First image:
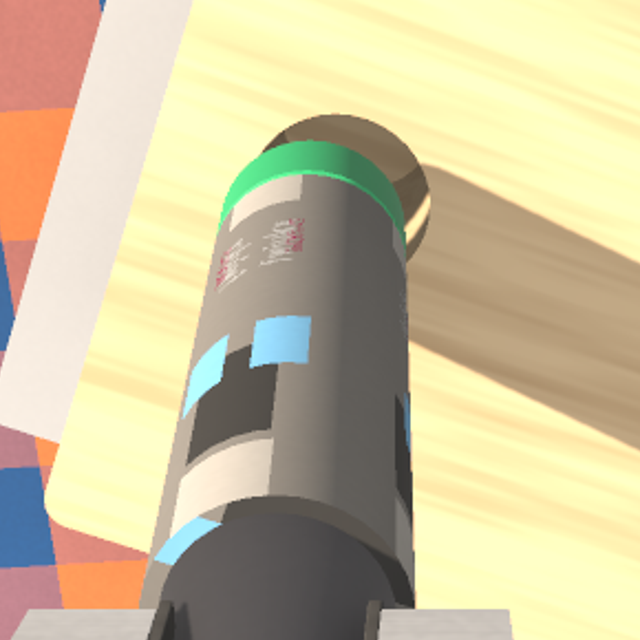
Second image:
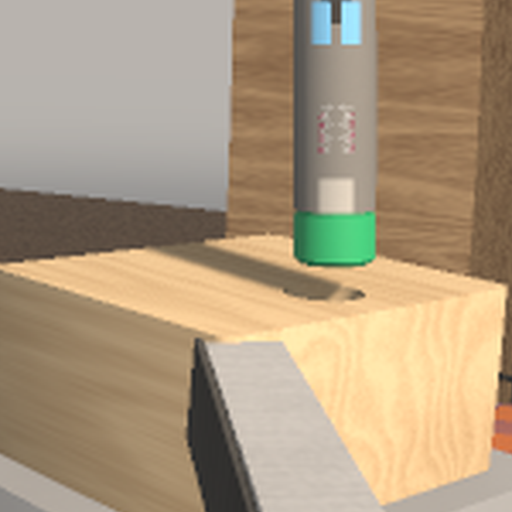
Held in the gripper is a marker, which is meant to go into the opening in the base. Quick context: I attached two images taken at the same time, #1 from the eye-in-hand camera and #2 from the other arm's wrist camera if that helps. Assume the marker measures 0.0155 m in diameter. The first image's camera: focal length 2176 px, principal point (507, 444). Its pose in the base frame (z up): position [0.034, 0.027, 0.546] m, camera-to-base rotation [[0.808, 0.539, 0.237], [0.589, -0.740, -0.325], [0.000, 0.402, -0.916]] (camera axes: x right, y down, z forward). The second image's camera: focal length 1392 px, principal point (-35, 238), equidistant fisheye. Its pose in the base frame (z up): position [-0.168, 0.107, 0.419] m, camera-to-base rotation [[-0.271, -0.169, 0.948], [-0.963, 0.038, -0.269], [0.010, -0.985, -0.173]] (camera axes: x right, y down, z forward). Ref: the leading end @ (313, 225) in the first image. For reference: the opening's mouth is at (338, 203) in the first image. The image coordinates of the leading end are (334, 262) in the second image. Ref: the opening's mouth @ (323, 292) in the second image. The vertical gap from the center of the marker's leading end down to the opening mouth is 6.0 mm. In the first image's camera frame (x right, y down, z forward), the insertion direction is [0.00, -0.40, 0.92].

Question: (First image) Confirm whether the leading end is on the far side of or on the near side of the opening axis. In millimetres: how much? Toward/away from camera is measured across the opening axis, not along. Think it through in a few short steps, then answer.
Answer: The first image: leading end at (313, 225), opening at (338, 203)
The second image: leading end at (334, 262), opening at (323, 292)
Let g be the gap along the axis, d the offset away from the first image's camera, and s the offset to the right in the first image
s ≈ -1.6 mm
In the first image it looks 2.3 mm out along the axis: 0.31 g + 0.95 d + 0.01 s = 2.3
In the second image it looks 5.8 mm out along the axis: 0.98 g + 0.16 d + 0.13 s = 5.8
Solving: g = 6.1 mm, d = 0.5 mm
Answer: 0.5 mm to the far side

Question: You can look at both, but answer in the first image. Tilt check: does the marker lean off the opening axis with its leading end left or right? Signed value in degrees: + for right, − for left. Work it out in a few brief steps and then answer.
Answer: Leading end at (313, 225)
50 mm back along its center line: (290, 483)
If it were straight, that would be at (248, 470)
The difference has a component of 43.3 px right
At about 15.87 px/mm, that's 43.3 / 15.87 = 2.7 mm
Its rear end leans asin(2.7 / 50) = 3° that way, so its leading end points left
Answer: -3
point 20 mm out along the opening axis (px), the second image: (329, 187)
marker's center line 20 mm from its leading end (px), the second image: (335, 155)
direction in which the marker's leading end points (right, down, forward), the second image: [0.02, 0.99, 0.13]
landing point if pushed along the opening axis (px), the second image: (332, 293)
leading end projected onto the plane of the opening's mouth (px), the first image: (318, 204)
